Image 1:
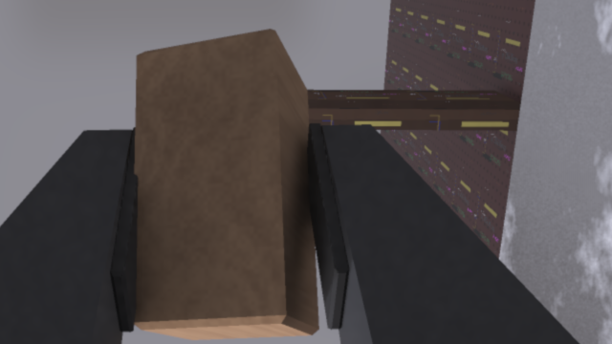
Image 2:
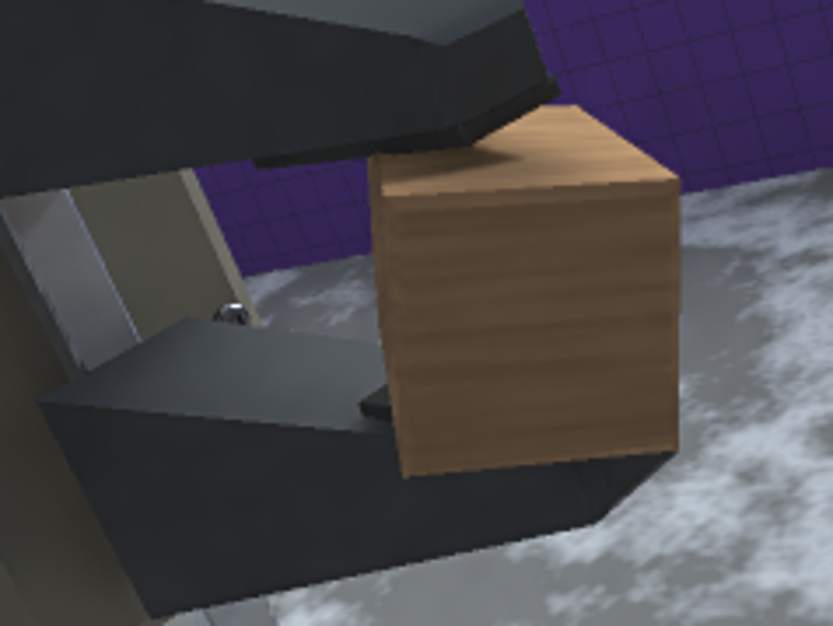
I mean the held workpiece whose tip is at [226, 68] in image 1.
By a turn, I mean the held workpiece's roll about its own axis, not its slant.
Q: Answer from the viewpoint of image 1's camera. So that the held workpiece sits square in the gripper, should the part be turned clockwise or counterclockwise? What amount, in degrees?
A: clockwise, 18 deg

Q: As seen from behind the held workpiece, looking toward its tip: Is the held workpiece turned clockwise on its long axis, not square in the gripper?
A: no
